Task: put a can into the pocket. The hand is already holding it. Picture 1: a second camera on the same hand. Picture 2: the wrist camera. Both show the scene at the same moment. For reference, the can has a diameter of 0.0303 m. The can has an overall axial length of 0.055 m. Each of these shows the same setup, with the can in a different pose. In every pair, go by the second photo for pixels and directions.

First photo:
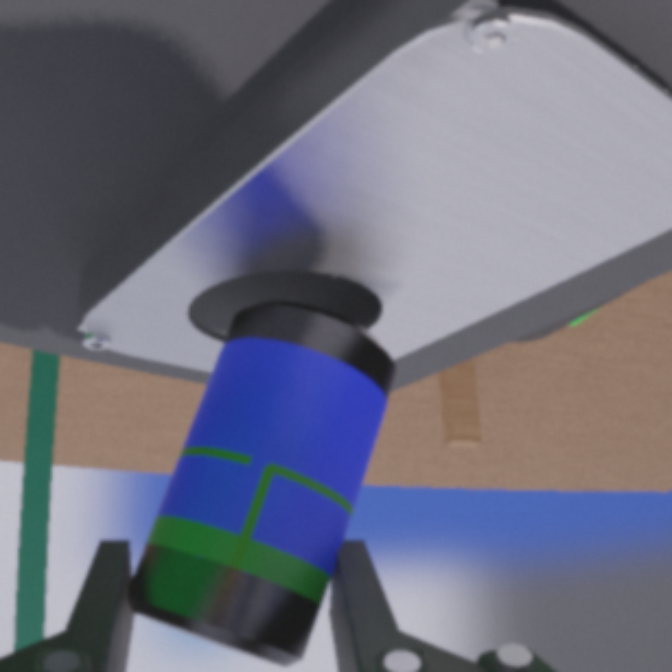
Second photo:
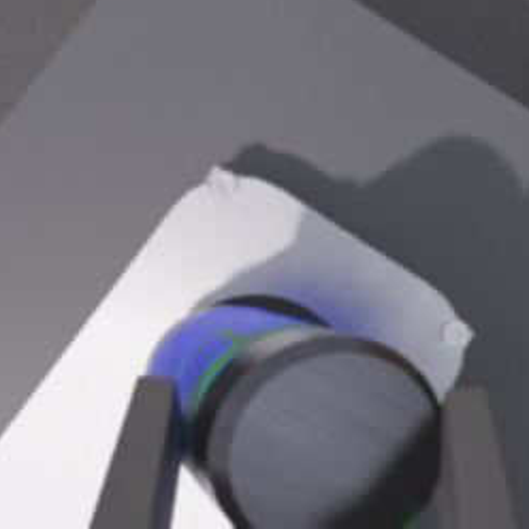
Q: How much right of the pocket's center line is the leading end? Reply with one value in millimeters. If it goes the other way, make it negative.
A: -5.5
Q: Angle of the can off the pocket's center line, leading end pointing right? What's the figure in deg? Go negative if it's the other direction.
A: -20
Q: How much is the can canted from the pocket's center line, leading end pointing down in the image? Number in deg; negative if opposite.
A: 0
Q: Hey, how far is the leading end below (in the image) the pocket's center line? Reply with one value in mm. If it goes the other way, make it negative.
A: -0.5
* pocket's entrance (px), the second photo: [258, 384]
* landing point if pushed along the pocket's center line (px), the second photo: [228, 381]

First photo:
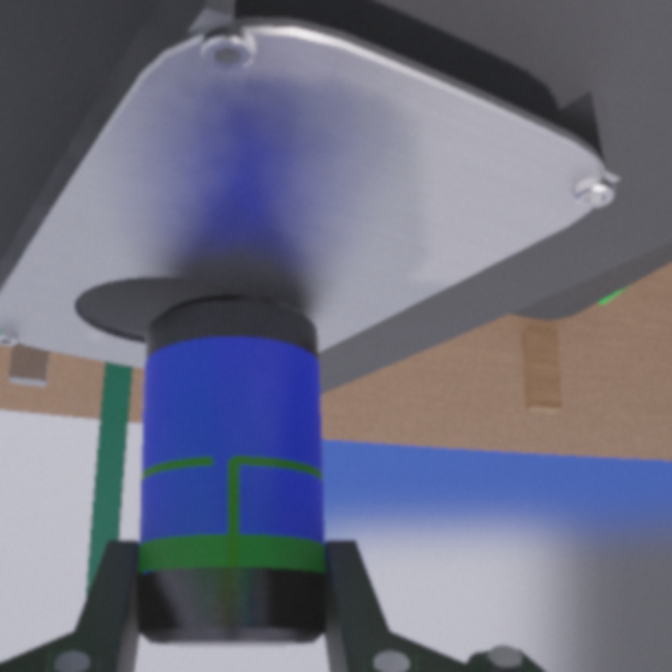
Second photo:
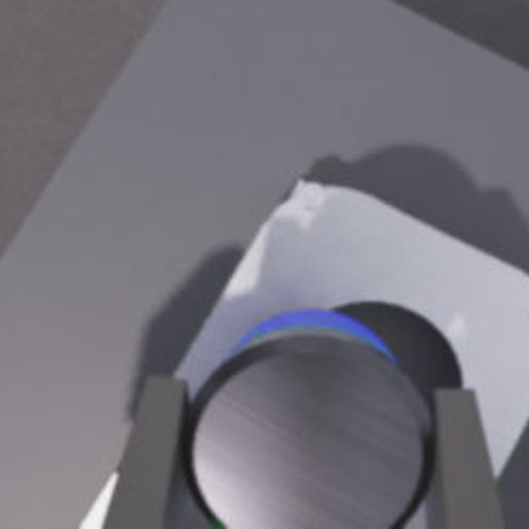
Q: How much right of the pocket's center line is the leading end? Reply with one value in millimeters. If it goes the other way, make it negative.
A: -10.7
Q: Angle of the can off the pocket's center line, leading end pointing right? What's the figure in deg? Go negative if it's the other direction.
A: +3
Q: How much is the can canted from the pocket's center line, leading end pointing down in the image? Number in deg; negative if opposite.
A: -3
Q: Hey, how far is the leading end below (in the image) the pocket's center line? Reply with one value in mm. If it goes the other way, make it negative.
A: -1.2
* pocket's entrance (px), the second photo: [369, 391]
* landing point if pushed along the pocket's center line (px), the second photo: [310, 386]
